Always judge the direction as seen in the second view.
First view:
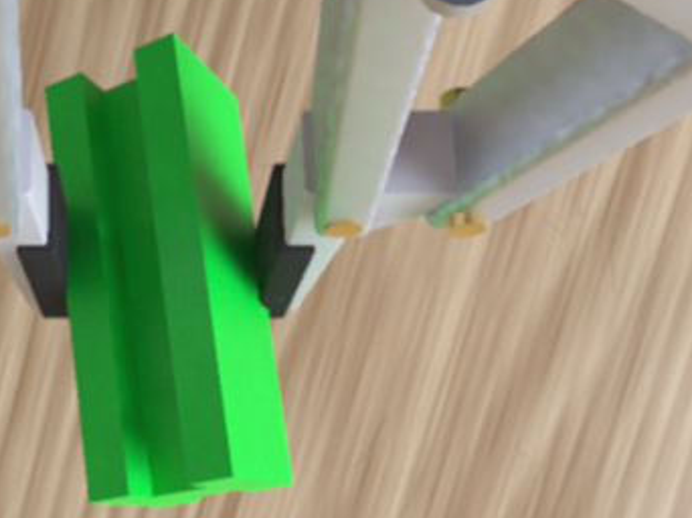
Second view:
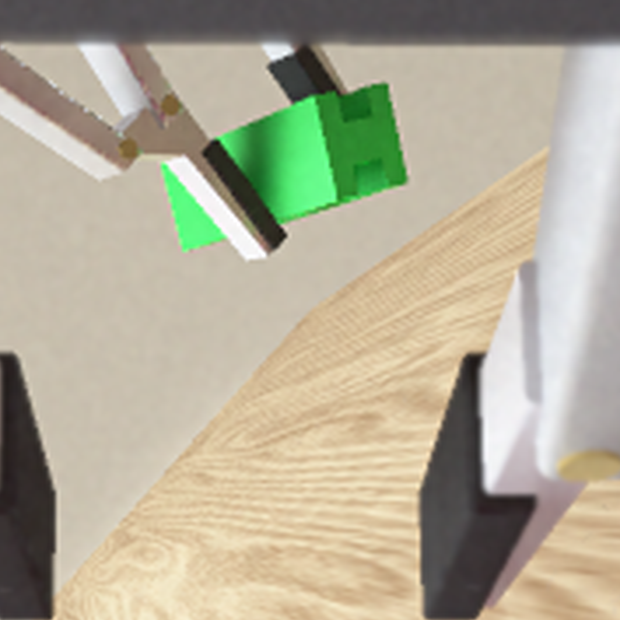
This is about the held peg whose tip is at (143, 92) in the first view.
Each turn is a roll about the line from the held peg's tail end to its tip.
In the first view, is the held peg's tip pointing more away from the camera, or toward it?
Away
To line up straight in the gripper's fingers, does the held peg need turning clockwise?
No
